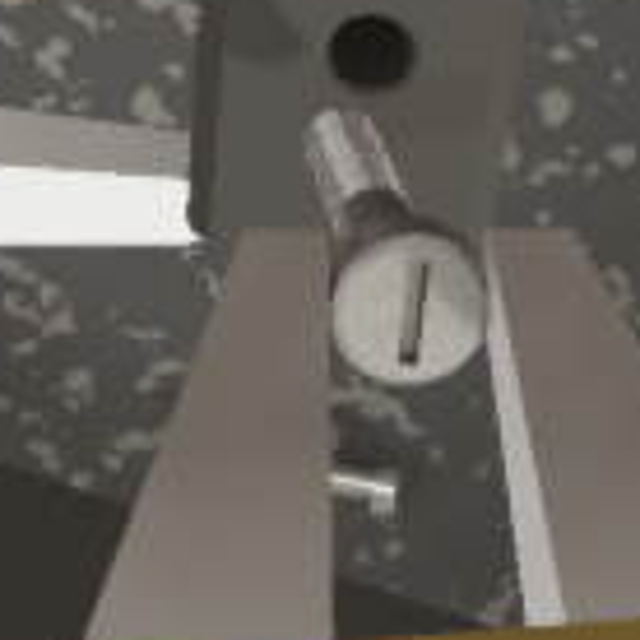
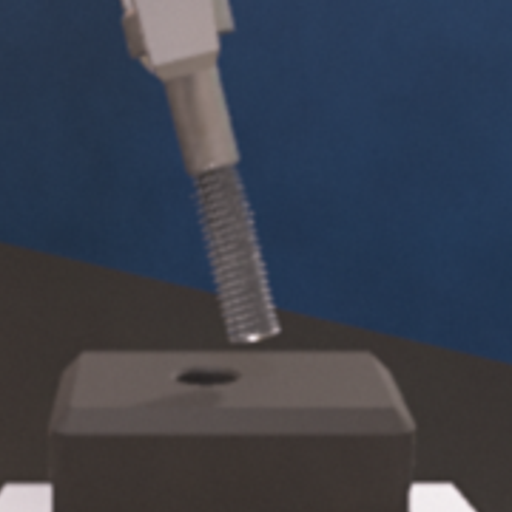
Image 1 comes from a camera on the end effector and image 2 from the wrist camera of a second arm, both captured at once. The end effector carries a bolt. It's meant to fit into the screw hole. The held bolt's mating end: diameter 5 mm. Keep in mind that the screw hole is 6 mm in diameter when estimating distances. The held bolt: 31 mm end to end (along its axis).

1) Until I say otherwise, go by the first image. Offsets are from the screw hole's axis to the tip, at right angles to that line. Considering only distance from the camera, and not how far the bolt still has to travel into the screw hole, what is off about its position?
It is too far from the camera
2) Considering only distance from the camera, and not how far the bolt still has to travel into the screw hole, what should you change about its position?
Move it closer to the camera
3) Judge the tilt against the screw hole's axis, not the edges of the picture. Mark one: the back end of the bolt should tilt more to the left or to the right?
left
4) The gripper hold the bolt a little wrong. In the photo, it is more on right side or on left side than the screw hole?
Left side
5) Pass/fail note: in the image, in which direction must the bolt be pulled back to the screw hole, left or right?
Right
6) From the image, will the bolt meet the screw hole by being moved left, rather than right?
No
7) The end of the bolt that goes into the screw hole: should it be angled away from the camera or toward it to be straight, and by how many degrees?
Toward the camera, 14°
